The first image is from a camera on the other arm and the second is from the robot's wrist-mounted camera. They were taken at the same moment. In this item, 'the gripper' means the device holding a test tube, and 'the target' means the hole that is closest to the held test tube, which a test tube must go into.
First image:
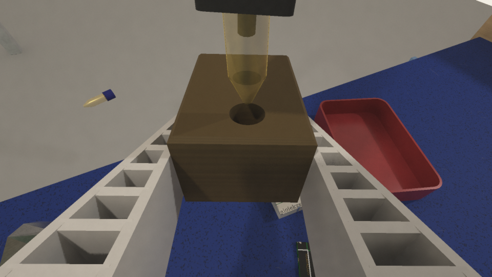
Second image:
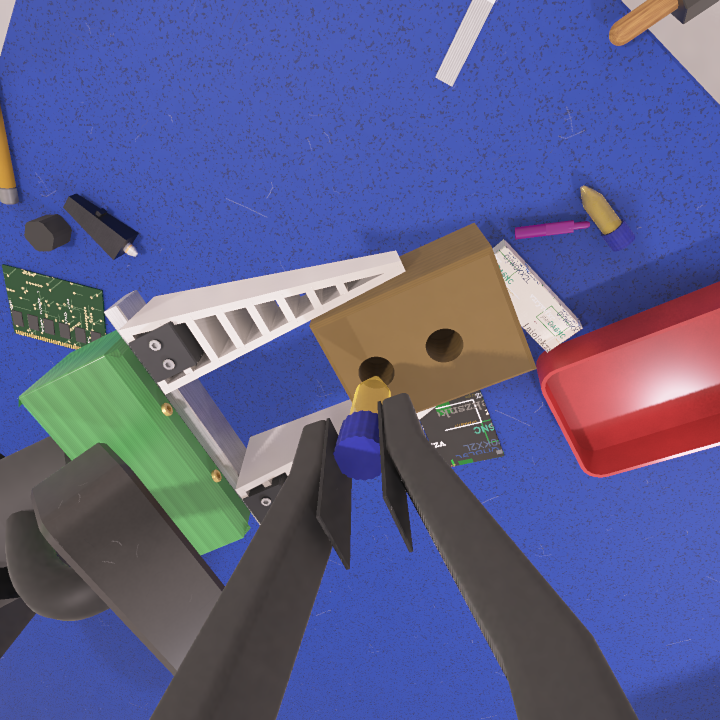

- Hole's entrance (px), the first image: (247, 113)
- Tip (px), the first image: (247, 101)
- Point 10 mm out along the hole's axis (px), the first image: (248, 88)
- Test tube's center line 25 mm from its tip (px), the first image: (246, 23)
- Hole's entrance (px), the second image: (376, 372)
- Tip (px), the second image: (376, 379)
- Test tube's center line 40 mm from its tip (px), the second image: (362, 448)
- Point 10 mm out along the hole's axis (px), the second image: (375, 386)
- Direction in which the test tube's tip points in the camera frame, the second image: [0.13, -0.44, 0.89]
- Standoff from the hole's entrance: 5.0 mm
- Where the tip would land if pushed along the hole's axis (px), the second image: (376, 372)
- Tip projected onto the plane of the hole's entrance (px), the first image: (247, 113)
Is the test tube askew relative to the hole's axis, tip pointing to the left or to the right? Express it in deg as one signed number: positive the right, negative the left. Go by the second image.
5
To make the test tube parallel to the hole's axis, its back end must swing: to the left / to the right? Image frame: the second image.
Right
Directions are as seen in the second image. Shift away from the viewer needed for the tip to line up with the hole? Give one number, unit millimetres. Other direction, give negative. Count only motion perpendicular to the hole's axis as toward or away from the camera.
0.0
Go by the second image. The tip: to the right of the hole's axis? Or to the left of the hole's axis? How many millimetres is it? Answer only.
0.0 mm
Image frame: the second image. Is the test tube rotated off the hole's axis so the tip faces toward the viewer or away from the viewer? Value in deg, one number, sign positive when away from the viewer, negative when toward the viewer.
0
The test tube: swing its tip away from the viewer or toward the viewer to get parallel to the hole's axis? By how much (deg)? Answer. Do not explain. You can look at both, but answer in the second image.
0°
